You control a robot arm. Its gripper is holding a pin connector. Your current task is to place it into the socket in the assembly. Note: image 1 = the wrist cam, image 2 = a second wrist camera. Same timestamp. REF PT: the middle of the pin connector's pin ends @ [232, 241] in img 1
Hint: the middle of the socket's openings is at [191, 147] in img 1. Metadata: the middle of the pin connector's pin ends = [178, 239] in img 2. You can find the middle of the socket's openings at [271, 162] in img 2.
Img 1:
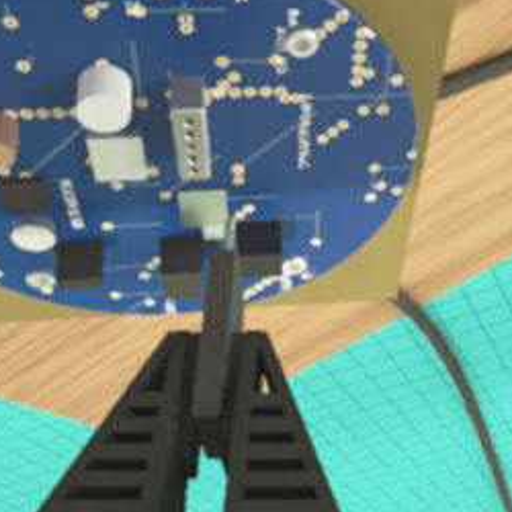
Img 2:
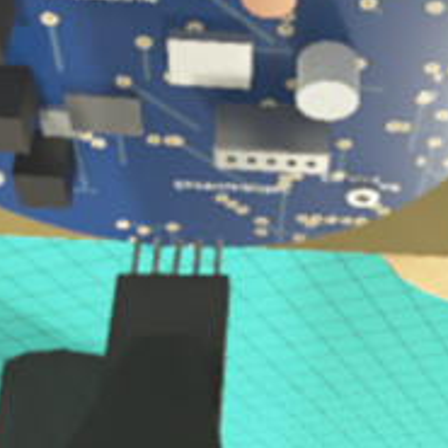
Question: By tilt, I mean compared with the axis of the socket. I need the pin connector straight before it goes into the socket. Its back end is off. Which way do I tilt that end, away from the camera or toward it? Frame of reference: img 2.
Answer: Away from the camera.

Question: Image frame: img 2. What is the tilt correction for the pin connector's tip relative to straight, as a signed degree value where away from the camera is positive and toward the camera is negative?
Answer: -7°

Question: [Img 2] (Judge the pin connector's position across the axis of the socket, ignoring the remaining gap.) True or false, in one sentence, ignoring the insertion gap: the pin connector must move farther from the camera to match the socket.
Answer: False, it must not move farther from the camera.

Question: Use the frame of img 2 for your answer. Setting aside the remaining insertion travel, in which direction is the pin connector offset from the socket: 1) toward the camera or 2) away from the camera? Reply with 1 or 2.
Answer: 2

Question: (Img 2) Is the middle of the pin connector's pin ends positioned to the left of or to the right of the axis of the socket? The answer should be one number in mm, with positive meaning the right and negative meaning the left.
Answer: -11

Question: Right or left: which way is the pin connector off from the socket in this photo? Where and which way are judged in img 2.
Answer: It's off to the left.

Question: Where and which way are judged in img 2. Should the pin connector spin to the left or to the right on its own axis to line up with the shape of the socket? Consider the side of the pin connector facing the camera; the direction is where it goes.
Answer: right

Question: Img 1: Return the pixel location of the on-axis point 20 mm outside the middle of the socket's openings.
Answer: [193, 258]

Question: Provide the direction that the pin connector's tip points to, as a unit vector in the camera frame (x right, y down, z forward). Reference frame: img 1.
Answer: [0.00, -0.80, 0.60]

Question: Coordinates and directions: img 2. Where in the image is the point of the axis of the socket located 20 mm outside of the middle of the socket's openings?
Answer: [265, 302]

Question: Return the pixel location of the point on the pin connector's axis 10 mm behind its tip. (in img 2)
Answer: [171, 305]

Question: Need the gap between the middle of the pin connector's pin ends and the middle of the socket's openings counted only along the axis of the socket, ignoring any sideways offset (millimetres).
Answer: 9

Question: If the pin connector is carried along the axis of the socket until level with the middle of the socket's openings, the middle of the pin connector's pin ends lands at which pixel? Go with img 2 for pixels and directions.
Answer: [184, 179]

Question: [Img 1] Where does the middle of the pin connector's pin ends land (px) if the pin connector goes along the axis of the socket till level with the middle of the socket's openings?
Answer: [230, 195]
